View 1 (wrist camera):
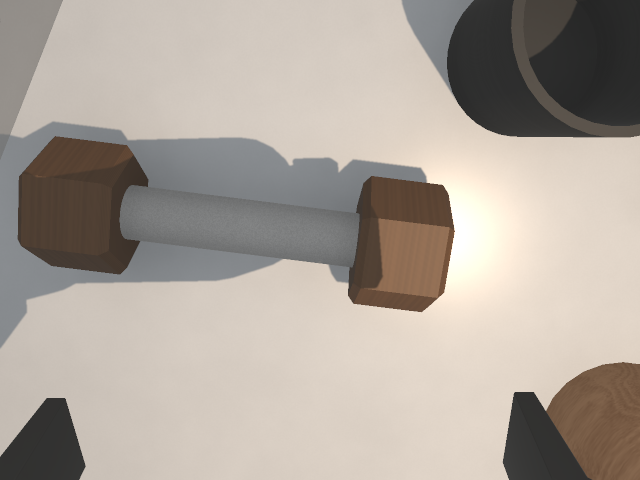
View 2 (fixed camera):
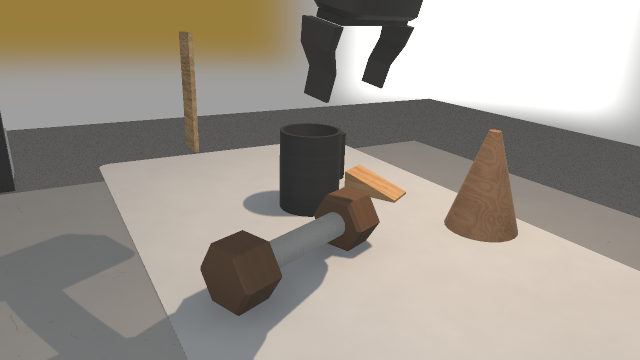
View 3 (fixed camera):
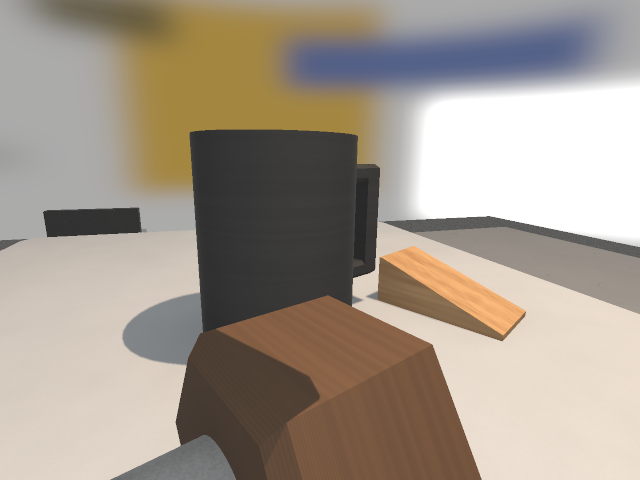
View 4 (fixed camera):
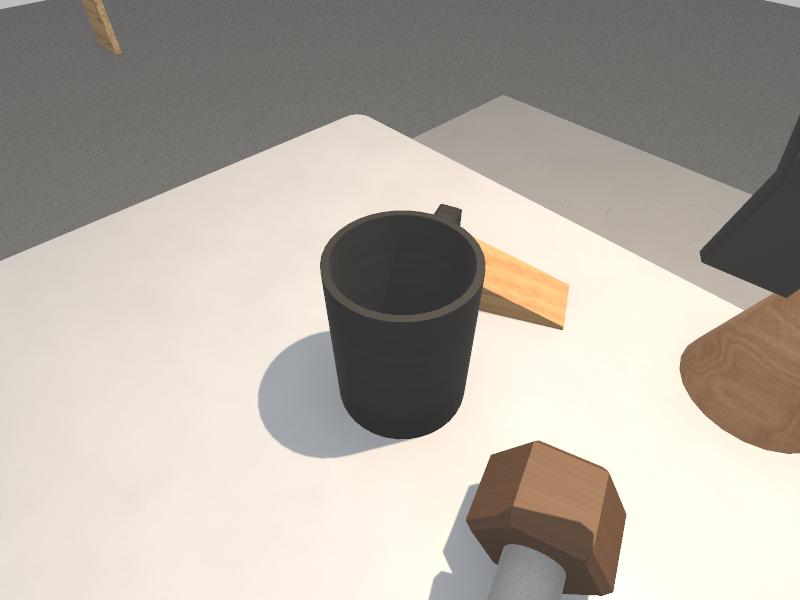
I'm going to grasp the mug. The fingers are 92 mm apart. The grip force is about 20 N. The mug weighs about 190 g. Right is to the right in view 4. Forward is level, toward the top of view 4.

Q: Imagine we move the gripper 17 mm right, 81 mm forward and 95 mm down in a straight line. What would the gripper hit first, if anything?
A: Nothing
